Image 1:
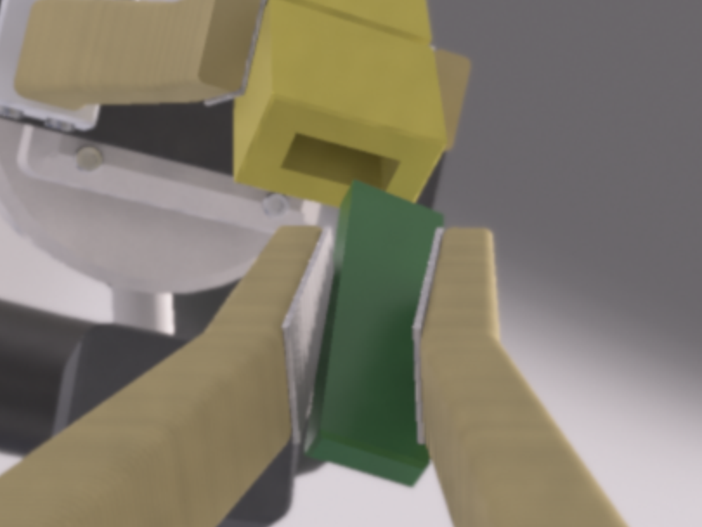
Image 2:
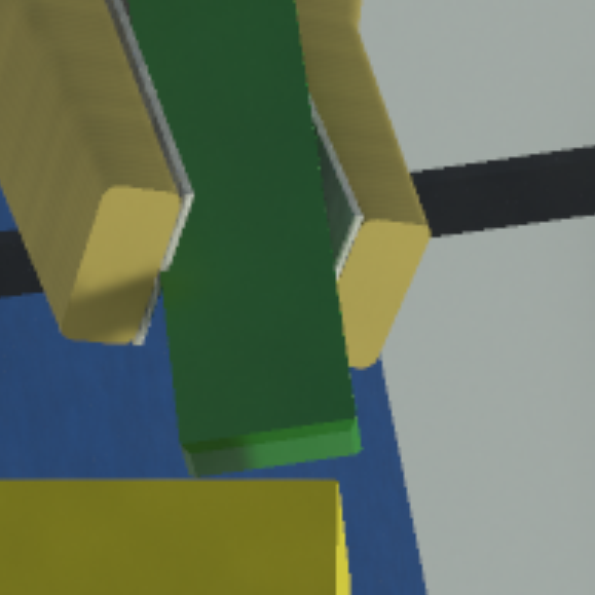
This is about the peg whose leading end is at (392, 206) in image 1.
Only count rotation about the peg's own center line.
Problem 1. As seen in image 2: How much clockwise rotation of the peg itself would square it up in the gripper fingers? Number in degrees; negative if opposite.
28

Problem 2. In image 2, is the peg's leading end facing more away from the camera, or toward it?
Toward
